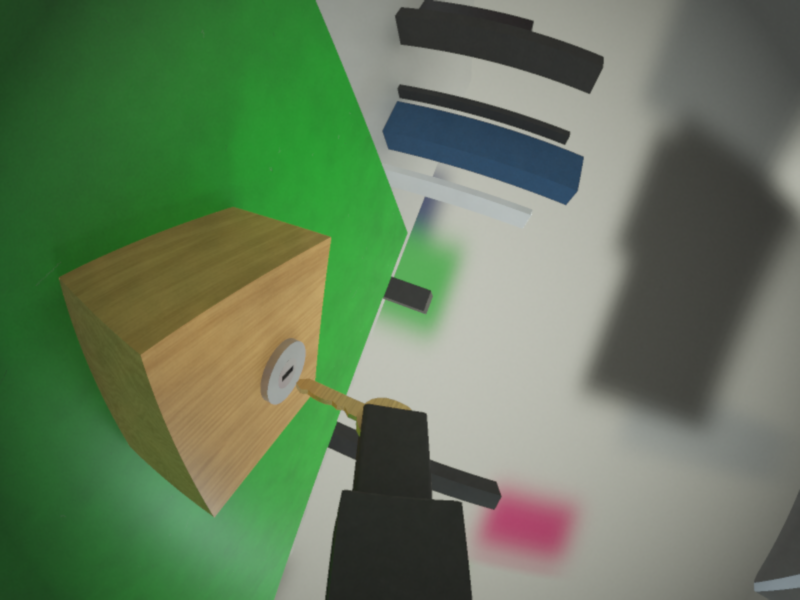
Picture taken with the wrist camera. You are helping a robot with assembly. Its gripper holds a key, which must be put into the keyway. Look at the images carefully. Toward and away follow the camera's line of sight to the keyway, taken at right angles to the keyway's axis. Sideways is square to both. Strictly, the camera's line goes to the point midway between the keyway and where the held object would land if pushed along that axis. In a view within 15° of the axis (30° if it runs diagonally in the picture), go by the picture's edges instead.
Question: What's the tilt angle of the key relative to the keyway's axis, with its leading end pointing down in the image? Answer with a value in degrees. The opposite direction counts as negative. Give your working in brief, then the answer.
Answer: Leading end at (297,383)
20 mm back along its center line: (344,405)
If it were straight, that would be at (344,405)
The difference has a component of 0.0 px up in the image
At about 2.69 px/mm, that's 0.0 / 2.69 = 0.0 mm
Its tail end leans asin(0.0 / 20) = 0° that way
Answer: 0
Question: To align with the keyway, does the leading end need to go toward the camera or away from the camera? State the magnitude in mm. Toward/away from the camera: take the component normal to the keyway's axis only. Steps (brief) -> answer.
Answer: Leading end at (297,383), keyway at (287,373)
Gap along the axis ≈ 7.3 mm
Pushed straight in, it lands at (281,375)
Its miss has a component of 4.4 px toward the camera
Scale that way ≈ 1.0 px/mm
Offset = 4.4 / 1.0 = 4.4 mm
Answer: away, 4.4 mm
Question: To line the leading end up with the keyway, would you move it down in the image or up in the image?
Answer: up
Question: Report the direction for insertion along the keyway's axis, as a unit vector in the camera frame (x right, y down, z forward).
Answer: [-0.93, -0.34, 0.17]
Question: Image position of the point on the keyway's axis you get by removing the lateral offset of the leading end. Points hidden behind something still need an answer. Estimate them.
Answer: (303,380)
